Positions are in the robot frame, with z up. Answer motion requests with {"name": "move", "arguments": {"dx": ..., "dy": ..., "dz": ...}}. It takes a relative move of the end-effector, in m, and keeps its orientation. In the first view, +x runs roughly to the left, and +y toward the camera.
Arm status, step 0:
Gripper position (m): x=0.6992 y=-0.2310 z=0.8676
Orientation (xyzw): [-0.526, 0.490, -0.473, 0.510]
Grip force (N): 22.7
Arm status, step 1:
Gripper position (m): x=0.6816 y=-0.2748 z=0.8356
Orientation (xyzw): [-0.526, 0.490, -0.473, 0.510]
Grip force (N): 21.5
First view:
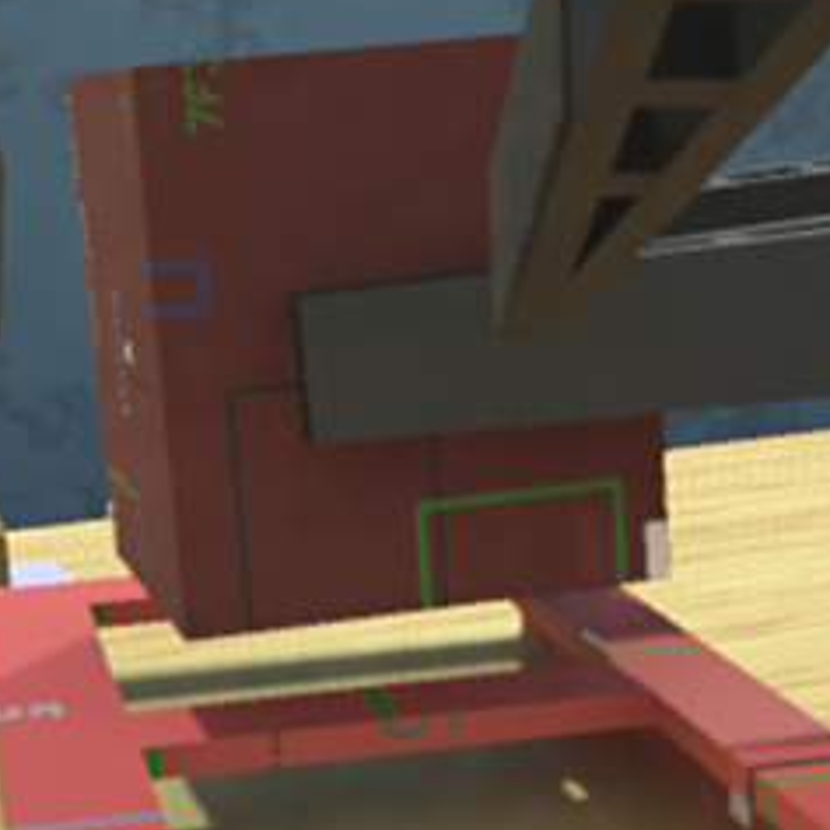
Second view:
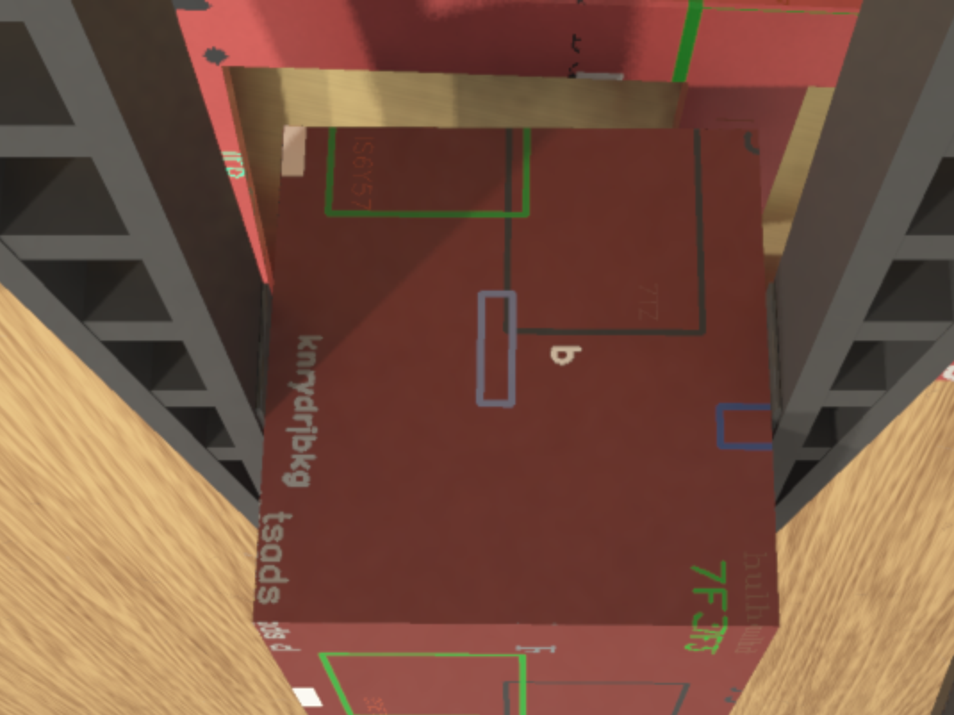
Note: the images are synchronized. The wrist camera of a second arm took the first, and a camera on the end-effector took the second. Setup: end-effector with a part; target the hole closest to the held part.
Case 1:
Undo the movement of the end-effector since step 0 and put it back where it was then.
{"name": "move", "arguments": {"dx": 0.0176, "dy": 0.0438, "dz": 0.0320}}
